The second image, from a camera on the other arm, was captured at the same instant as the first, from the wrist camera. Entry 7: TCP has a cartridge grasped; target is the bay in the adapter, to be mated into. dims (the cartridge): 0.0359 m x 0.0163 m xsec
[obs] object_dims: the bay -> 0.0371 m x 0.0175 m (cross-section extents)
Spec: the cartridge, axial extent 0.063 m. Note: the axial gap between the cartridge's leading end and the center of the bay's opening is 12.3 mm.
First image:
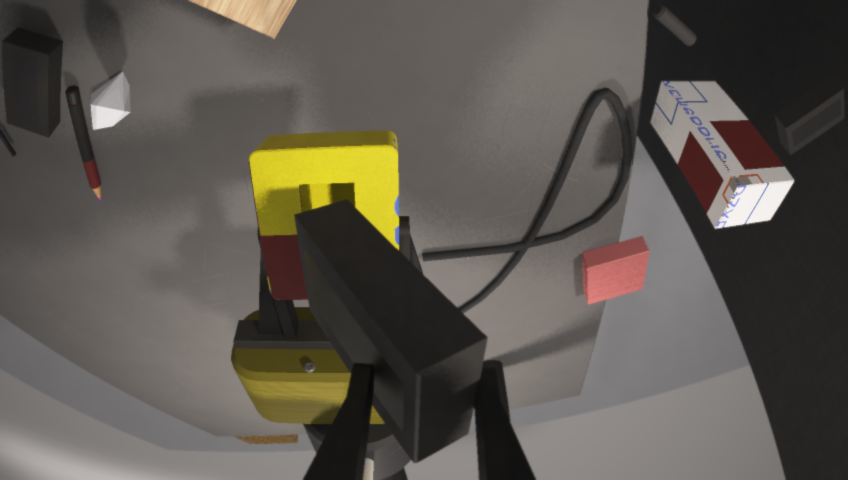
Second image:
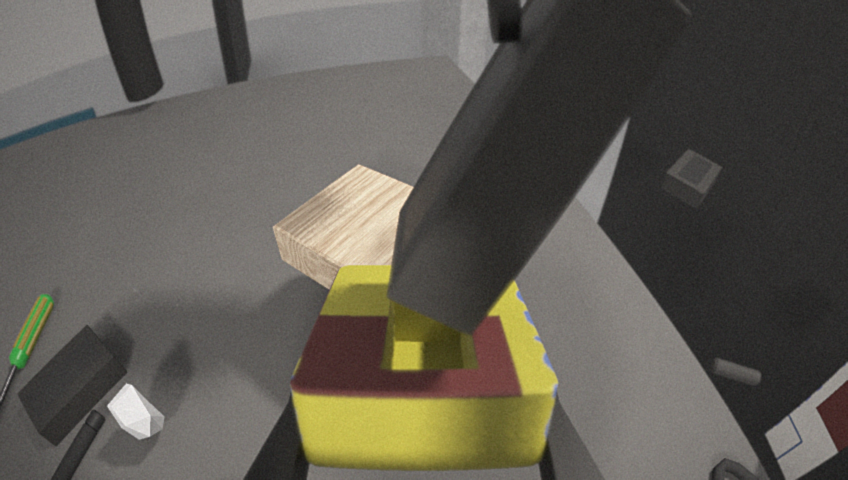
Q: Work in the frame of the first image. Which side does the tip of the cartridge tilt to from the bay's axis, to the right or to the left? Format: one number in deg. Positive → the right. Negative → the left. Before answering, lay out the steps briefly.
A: Tip at [326, 256]
50 mm back along its center line: [414, 369]
If it were straight, that would be at [300, 375]
The difference has a component of 113.6 px to the right
At about 4.55 px/mm, that's 113.6 / 4.55 = 25.0 mm
Its tail end leans asin(25.0 / 50) = 30° that way, so its tip points to the left
=> -30
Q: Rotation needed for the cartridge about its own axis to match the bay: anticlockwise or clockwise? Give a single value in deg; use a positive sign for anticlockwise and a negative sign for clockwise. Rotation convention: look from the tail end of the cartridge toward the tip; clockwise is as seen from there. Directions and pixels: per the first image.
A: -1
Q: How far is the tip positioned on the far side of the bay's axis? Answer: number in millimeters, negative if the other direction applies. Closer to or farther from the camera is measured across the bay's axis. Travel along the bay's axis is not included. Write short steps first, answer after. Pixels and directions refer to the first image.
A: The first image: tip at [326, 256], bay at [330, 236]
The second image: tip at [428, 266], bay at [428, 318]
Let g be the gap along the axis, d the offset away from the first image's camera, and s the offset to the right in the first image
s ≈ 0.1 mm
In the first image it looks 6.3 mm out along the axis: 0.47 g + 0.88 d = 6.3
In the second image it looks 10.5 mm out along the axis: 0.87 g - 0.47 d - 0.14 s = 10.5
Solving: g = 12.4 mm, d = 0.5 mm
=> 0.5
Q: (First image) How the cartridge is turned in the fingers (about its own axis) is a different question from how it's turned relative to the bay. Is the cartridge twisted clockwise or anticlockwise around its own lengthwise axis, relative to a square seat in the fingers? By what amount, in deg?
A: Clockwise, 1°
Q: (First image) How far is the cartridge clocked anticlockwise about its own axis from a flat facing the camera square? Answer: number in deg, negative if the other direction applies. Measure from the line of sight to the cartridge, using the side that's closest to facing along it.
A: -24
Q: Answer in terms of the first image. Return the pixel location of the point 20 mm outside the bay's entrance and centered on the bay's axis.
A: [323, 268]
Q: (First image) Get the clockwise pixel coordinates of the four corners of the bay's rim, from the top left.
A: [298, 184], [354, 182], [360, 283], [311, 284]
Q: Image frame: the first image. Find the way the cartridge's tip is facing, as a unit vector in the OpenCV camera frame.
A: [-0.55, -0.49, 0.68]
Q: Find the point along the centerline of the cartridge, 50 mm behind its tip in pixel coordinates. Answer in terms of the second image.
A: [569, 45]
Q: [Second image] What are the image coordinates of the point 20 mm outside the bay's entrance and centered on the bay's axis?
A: [429, 228]
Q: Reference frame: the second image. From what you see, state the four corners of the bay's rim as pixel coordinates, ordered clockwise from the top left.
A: [393, 281], [462, 281], [479, 368], [380, 369]
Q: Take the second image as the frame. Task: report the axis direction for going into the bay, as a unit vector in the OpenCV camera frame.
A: [0.00, 0.94, 0.33]
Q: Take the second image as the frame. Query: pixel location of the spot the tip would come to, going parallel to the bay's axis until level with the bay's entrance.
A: [428, 319]
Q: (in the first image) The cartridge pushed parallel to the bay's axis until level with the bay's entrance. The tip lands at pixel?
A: [330, 238]
